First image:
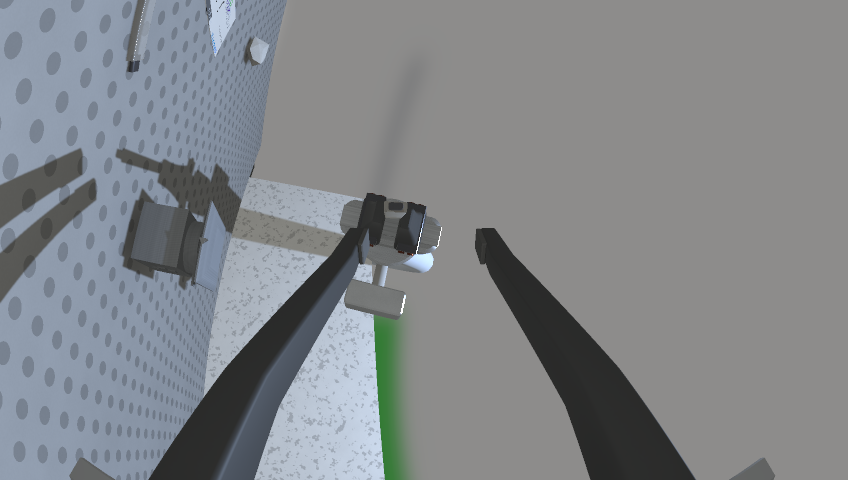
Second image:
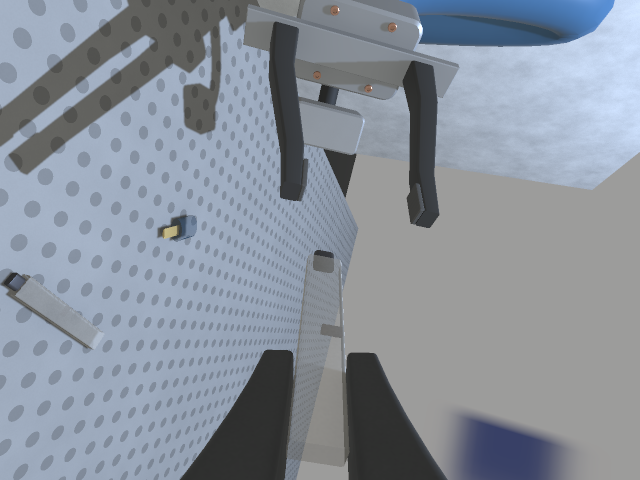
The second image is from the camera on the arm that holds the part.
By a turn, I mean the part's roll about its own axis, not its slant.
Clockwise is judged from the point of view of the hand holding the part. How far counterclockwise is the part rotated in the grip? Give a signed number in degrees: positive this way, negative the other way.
-10
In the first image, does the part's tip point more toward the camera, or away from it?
Toward
